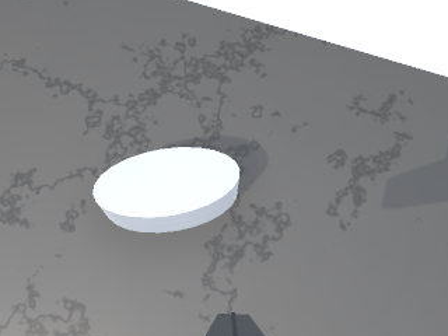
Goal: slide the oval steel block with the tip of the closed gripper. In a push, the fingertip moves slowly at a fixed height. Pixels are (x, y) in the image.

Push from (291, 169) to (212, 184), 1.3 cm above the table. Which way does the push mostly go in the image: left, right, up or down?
left

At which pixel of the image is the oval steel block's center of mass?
(169, 191)

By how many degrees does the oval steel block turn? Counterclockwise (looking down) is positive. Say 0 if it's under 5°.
0
